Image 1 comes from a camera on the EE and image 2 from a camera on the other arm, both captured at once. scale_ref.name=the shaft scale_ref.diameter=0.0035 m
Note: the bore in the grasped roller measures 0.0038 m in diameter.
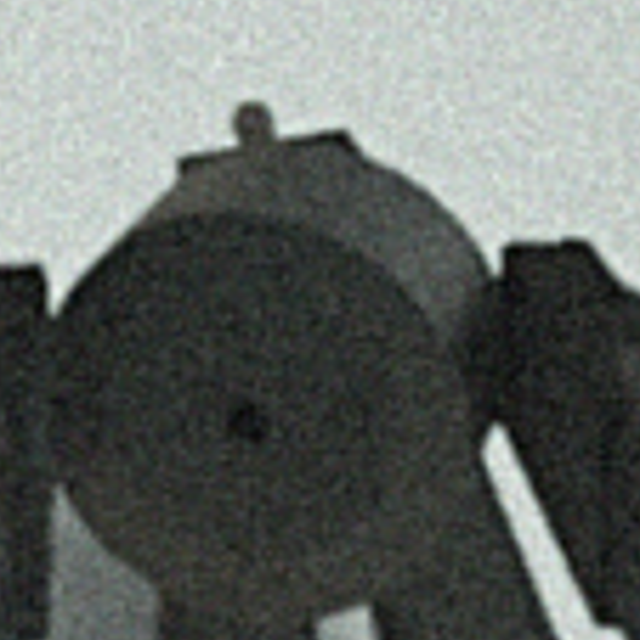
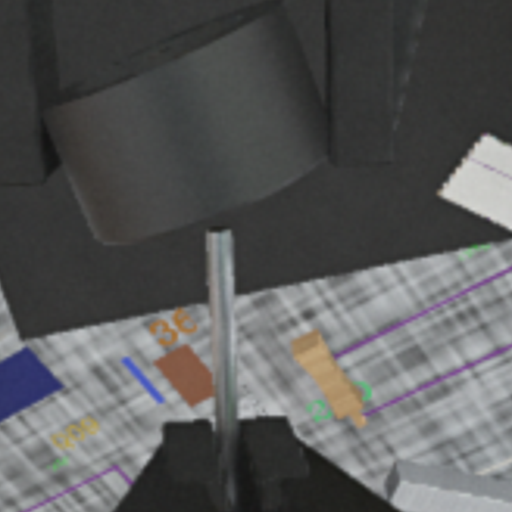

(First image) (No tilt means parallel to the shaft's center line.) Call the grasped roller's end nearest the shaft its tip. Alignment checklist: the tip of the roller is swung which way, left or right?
right
